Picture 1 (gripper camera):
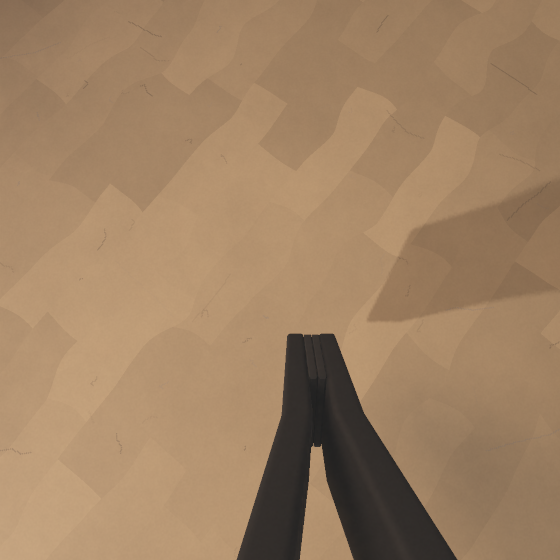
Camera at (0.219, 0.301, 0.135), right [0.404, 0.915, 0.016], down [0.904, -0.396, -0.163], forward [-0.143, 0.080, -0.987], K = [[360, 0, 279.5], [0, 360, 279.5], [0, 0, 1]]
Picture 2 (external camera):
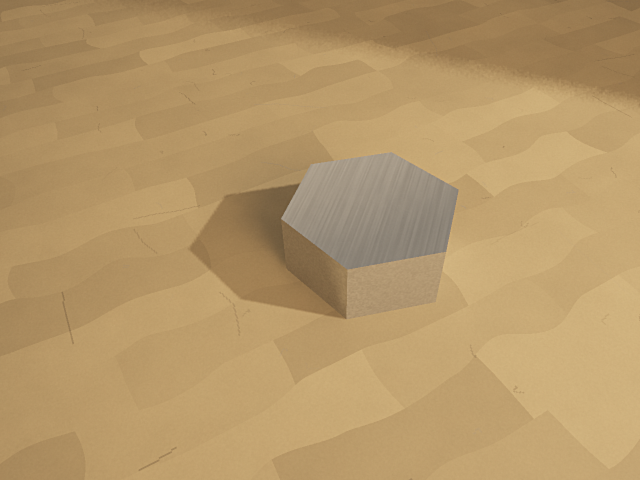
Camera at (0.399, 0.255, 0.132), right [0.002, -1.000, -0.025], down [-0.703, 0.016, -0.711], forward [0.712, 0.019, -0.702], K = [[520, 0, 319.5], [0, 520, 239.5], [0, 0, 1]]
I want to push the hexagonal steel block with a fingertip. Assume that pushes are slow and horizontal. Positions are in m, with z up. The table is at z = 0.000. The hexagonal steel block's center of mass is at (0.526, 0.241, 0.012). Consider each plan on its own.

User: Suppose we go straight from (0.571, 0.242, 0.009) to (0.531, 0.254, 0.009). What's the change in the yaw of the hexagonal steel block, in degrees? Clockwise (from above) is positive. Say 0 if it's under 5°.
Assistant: -32

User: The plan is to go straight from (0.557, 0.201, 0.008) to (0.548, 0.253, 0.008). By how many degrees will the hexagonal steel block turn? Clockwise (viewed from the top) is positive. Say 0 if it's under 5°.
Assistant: -44

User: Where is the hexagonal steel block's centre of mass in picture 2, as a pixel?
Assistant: (370, 230)
